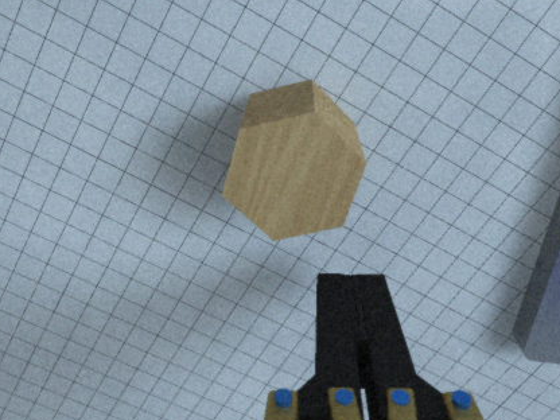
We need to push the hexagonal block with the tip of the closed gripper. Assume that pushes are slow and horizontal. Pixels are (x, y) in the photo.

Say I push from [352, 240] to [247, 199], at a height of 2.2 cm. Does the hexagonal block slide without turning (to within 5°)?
No.
